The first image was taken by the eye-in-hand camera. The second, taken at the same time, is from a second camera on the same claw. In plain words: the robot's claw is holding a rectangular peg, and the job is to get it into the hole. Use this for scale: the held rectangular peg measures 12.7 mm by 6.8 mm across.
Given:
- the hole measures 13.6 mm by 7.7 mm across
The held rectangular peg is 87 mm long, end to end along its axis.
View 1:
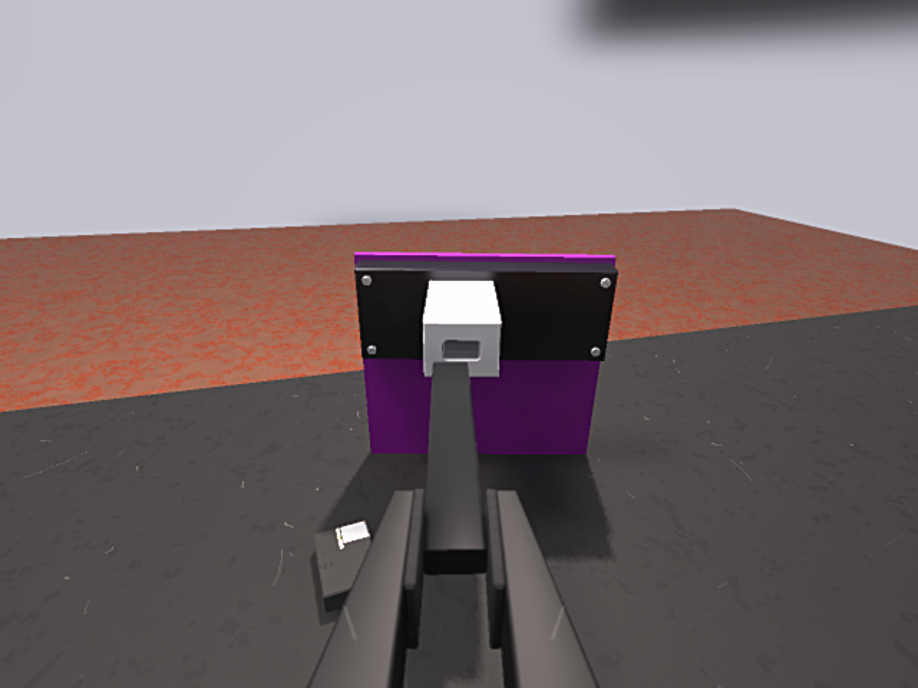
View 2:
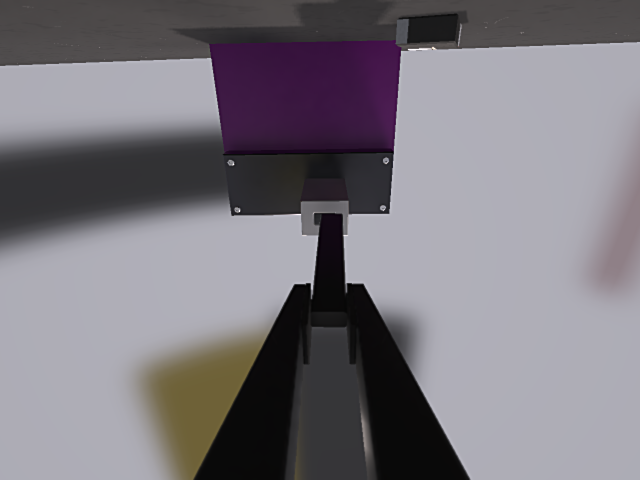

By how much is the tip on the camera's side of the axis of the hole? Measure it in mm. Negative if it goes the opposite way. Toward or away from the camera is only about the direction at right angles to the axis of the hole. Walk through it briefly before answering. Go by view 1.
View 1: tip at (450, 370), hole at (461, 350)
View 2: tip at (331, 218), hole at (324, 218)
Let g be the gap along the axis, d the offset away from view 1's camera, and s the offset to the right in view 1
s ≈ -4.1 mm
In view 1 it looks 7.0 mm out along the axis: 0.43 g + 0.9 d + 0.02 s = 7.0
In view 2 it looks 0.1 mm out along the axis: 0.37 g - 0.93 d + 0.02 s = 0.1
Solving: g = 9.2 mm, d = 3.5 mm
Answer: -3.5
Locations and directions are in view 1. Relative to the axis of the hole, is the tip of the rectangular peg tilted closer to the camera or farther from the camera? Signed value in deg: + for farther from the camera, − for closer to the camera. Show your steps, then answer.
If it were straight, the rectangular peg would be seen about 28° from end-on
It's seen about 26° from end-on
Its back end leans 28 - 26 = 2° closer to the camera, so its tip points farther from the camera
Answer: 2
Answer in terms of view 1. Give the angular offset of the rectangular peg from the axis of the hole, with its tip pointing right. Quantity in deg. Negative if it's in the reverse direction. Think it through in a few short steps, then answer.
Tip at (450, 370)
50 mm back along its center line: (452, 451)
If it were straight, that would be at (447, 457)
The difference has a component of 4.9 px right
At about 3.75 px/mm, that's 4.9 / 3.75 = 1.3 mm
Its back end leans asin(1.3 / 50) = 1° that way, so its tip points left
Answer: -1
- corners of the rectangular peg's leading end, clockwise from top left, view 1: (432, 361), (468, 361), (467, 378), (432, 378)
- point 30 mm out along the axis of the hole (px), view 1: (462, 391)
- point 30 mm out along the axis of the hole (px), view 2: (324, 239)
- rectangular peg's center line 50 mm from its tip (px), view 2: (330, 264)
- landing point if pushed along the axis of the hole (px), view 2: (331, 213)
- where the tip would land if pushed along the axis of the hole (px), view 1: (450, 358)
